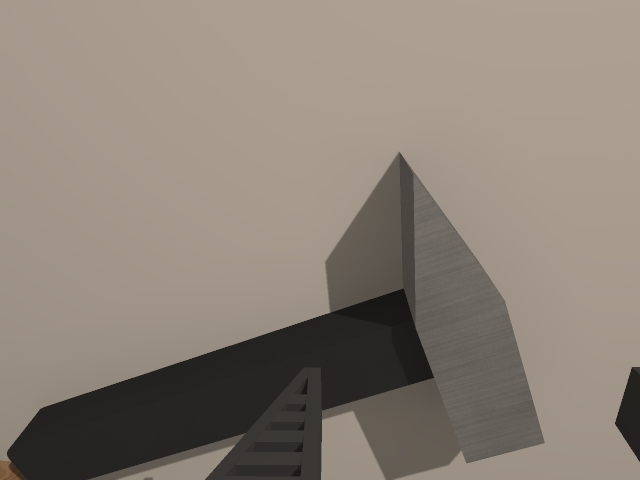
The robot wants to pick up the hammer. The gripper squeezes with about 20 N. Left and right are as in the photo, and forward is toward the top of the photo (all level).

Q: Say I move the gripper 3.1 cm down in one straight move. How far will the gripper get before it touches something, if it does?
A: All the way
